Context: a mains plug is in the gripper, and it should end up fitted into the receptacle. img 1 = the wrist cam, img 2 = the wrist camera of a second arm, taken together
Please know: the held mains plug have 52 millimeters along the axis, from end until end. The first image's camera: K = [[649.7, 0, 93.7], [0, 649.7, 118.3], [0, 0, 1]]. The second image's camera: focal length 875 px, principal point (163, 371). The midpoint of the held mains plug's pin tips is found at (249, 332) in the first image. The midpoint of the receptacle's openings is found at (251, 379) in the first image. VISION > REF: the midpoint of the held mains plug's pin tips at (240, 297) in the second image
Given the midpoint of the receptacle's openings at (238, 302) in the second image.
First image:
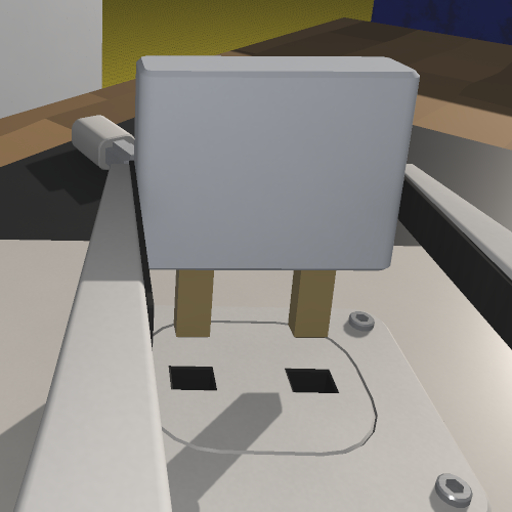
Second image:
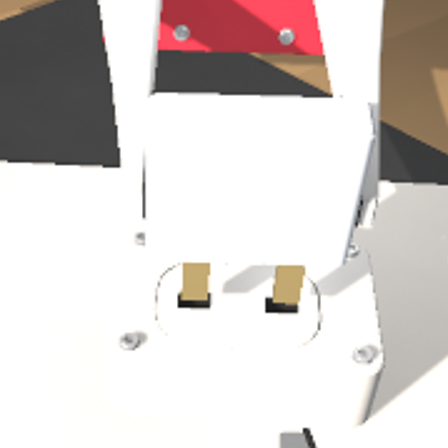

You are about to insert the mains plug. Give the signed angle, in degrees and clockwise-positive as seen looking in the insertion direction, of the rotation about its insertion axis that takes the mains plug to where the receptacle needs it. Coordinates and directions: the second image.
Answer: +1.7°
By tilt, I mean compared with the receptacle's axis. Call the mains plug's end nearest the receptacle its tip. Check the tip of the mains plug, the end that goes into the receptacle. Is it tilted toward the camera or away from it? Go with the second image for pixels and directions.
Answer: Away from it
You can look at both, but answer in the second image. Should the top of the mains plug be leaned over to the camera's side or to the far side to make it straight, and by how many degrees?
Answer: To the far side, 3.9 degrees.
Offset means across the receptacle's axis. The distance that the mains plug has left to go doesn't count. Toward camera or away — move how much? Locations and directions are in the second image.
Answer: 5 mm away from the camera.
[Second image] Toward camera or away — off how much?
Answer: 5 mm toward the camera.
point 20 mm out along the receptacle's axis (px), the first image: (261, 289)
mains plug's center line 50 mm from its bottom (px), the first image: (271, 75)
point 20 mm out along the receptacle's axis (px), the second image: (244, 240)
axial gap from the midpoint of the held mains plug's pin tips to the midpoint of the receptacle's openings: 6 mm
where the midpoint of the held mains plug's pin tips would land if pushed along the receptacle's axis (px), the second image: (237, 316)
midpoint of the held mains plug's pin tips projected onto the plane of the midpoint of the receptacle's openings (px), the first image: (246, 359)
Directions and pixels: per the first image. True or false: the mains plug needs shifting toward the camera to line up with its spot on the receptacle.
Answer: True
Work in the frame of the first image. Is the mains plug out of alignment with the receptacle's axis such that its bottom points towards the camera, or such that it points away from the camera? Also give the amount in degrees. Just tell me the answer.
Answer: towards, 3.8°
